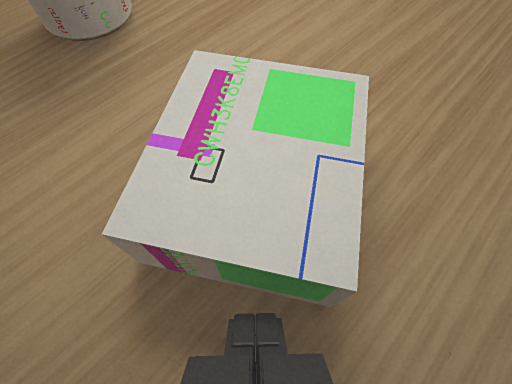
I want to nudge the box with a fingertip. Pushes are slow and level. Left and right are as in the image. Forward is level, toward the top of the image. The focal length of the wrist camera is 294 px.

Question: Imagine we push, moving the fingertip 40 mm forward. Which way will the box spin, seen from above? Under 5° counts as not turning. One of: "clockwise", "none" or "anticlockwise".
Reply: none

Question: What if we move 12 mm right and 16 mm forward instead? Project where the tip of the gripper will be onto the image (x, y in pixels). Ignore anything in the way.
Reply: (282, 296)

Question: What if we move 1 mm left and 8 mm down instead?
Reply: (252, 336)
